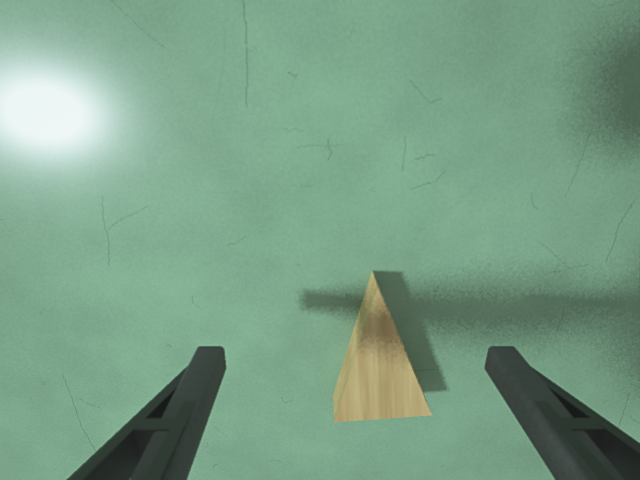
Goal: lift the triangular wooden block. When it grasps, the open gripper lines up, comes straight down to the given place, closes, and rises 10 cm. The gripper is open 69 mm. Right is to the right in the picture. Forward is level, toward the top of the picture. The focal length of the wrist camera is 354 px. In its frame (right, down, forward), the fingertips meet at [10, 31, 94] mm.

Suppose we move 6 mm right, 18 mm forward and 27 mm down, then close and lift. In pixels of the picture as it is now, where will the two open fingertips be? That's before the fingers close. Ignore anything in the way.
[259, 256] and [474, 256]

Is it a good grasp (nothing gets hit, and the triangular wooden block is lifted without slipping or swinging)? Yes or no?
No
